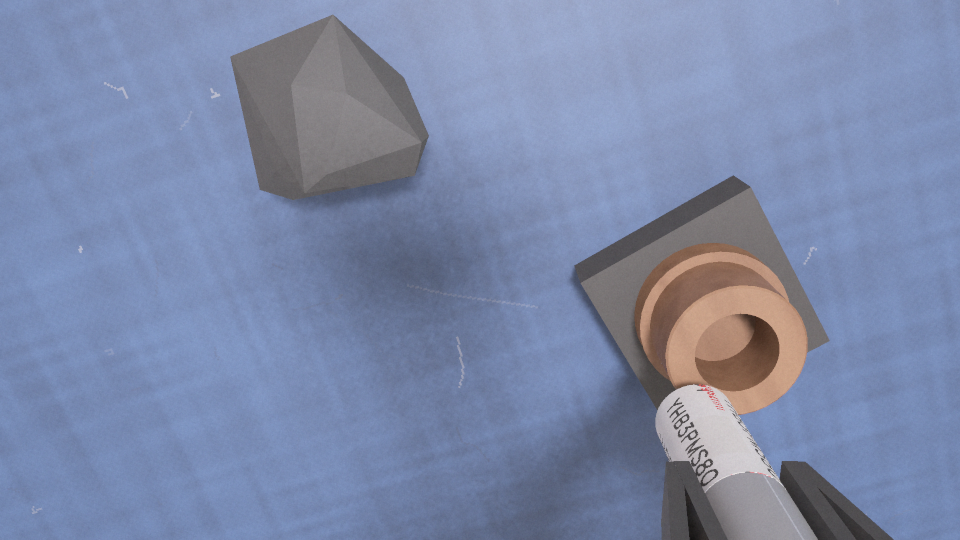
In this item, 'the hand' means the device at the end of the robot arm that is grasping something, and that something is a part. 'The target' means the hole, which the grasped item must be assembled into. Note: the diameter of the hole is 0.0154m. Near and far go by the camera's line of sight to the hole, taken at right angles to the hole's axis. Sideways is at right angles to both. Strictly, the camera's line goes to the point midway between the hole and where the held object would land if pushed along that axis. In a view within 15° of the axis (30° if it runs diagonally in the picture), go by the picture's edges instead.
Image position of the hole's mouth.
[737, 353]

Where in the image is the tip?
[693, 418]

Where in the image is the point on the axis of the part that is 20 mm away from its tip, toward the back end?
[725, 479]

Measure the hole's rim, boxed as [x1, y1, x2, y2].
[694, 314, 779, 391]

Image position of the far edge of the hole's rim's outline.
[756, 385]

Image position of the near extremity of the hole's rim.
[717, 320]

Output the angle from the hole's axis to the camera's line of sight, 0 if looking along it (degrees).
29

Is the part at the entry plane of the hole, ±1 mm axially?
no

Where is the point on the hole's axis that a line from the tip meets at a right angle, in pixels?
[742, 360]

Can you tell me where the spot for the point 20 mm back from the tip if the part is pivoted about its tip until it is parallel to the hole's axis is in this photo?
[725, 479]

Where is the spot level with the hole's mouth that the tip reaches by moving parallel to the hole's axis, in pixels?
[689, 410]

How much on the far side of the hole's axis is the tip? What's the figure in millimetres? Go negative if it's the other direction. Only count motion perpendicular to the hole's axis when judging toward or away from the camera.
5.6

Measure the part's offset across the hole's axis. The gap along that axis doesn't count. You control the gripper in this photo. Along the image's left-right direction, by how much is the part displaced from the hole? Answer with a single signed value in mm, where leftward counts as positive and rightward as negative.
+12.9 mm

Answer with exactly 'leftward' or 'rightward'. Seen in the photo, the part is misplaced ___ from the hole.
leftward

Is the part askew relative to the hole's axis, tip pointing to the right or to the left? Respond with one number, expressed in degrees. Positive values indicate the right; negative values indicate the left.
0
